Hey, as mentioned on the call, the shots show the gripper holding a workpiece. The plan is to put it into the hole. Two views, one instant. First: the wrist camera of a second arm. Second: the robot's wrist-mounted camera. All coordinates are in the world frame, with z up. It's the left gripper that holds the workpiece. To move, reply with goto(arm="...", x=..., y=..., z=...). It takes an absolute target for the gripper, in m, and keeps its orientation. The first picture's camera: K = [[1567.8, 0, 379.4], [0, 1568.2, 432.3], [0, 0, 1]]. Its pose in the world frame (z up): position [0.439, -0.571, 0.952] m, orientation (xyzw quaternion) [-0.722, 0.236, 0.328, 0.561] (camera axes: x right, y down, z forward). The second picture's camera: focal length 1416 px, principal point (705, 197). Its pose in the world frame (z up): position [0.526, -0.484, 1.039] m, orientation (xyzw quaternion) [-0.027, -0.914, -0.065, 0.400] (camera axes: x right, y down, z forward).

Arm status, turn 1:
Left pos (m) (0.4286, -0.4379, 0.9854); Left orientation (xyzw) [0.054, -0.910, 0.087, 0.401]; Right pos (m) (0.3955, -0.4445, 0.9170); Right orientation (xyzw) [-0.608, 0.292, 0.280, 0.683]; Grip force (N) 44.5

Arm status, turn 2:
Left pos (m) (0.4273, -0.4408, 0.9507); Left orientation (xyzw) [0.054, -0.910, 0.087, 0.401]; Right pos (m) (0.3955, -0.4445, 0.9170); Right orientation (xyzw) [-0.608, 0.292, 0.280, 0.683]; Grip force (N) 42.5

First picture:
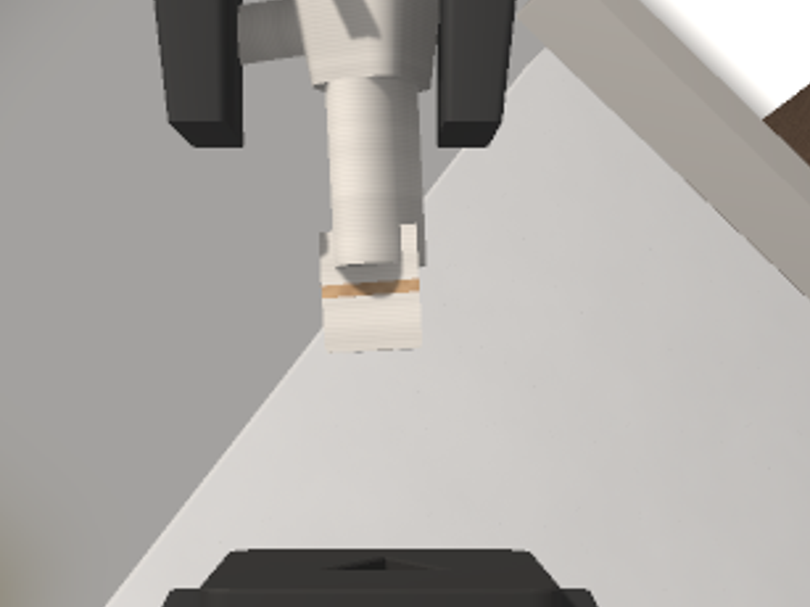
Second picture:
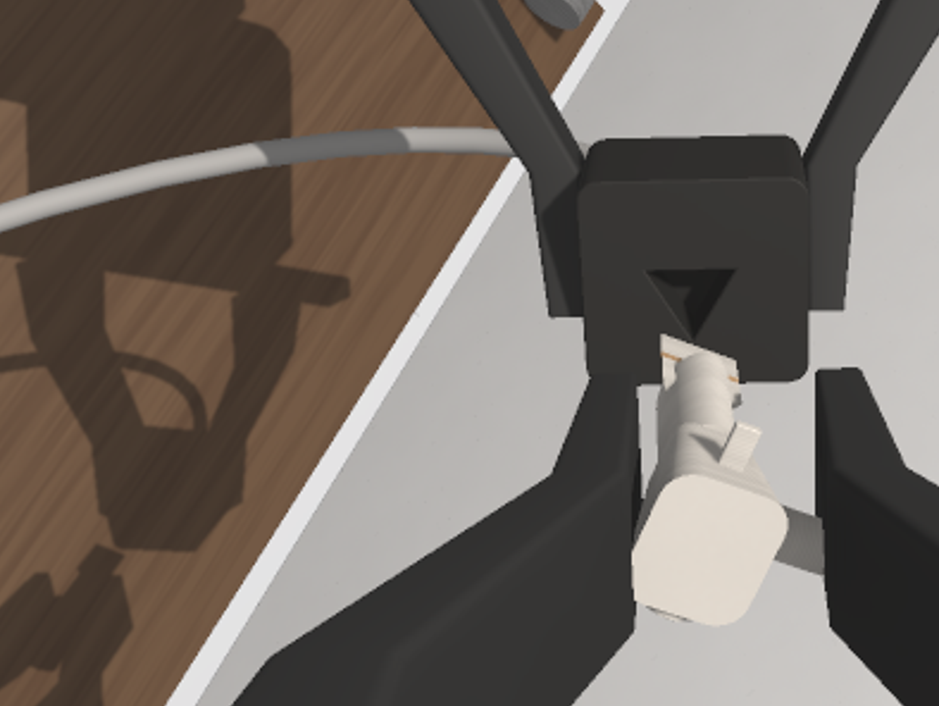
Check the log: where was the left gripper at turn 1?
(0.4286, -0.4379, 0.9854)

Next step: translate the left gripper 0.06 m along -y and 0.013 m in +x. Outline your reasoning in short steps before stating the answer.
Now at (0.4273, -0.4408, 0.9507)
Move by (0.0130, -0.0600, 0.0000)
x: 0.4273 + 0.0130 = 0.4403
y: -0.4408 - 0.0600 = -0.5008
z: 0.9507 + 0.0000 = 0.9507
Answer: goto(arm="left", x=0.4403, y=-0.5008, z=0.9507)
